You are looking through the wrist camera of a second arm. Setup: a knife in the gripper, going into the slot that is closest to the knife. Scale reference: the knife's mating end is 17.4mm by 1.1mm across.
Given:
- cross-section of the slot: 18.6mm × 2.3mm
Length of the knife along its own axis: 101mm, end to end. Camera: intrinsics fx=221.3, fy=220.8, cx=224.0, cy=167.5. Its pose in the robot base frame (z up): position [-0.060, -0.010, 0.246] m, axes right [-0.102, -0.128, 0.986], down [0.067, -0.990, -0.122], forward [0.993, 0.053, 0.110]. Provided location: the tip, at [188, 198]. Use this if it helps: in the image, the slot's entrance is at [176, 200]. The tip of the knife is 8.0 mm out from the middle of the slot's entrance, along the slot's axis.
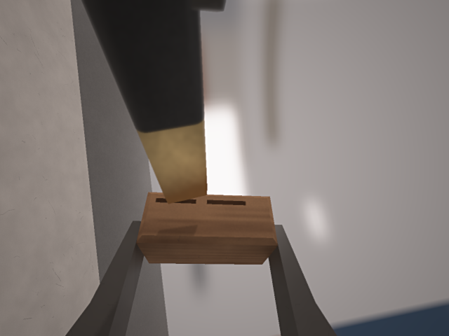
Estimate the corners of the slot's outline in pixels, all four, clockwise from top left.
[156, 198], [196, 199], [196, 203], [155, 202]
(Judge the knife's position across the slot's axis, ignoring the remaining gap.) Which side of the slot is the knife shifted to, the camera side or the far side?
The camera side, 5 mm.
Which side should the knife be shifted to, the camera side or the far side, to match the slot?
The far side, 5 mm.
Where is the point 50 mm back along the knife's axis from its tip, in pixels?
[168, 109]
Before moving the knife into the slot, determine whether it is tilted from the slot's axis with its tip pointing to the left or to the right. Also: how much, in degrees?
right, 4°
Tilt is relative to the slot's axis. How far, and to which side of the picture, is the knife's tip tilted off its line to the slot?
4° to the right
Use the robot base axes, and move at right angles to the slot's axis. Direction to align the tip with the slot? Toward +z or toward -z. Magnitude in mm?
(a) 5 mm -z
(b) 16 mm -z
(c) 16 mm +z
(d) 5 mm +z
a
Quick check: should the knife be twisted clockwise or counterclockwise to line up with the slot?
clockwise
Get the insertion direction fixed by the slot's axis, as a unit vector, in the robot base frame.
[0.83, -0.56, -0.08]
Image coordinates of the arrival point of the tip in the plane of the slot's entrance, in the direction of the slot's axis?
[188, 207]
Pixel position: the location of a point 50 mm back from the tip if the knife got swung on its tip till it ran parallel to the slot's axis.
[180, 99]
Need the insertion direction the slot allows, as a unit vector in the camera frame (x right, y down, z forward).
[-0.09, 0.62, 0.78]
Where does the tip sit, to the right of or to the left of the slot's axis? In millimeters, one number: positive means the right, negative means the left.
5
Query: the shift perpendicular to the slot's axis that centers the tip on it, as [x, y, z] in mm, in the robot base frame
[2.0, 3.8, -5.5]
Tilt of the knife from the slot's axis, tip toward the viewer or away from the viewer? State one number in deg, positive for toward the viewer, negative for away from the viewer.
-4
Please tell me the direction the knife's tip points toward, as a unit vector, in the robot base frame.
[0.87, -0.49, -0.02]
